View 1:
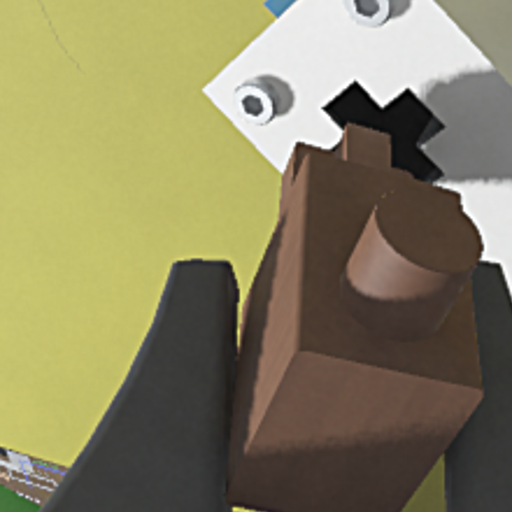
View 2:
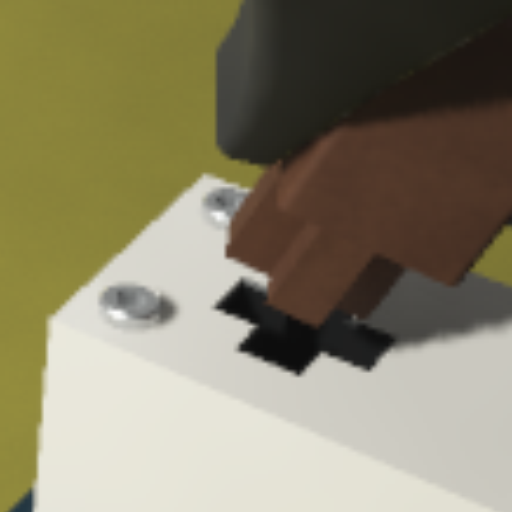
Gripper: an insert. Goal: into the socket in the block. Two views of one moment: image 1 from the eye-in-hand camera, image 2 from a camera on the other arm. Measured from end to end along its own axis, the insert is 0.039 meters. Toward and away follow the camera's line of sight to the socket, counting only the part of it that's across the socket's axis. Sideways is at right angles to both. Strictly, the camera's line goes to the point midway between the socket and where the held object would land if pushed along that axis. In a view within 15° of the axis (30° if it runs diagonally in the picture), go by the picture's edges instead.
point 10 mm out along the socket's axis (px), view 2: (317, 239)
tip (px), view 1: (347, 172)
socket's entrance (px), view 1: (382, 141)
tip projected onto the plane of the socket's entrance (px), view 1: (367, 144)
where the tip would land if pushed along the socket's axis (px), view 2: (286, 328)
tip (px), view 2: (294, 273)
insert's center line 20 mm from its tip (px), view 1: (345, 300)
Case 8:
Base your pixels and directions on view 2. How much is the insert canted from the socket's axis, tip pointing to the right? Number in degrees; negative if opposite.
-21
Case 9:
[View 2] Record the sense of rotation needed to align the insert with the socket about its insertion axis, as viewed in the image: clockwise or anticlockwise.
clockwise
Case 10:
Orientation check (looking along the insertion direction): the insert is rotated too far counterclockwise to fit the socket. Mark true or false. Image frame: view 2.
True
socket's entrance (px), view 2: (304, 322)
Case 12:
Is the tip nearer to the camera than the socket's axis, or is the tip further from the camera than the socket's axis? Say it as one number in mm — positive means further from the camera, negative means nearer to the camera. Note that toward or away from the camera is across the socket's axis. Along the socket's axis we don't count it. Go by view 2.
-1
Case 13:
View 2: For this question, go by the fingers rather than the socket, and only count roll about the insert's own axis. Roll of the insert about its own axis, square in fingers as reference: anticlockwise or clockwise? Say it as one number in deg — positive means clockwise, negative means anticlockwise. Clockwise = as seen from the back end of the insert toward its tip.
20
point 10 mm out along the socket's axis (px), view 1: (353, 184)
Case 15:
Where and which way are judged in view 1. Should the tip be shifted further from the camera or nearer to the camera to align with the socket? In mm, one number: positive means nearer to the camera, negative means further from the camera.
2
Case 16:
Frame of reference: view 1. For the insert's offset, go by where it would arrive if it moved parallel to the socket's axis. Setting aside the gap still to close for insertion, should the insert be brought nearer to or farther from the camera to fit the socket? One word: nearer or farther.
nearer
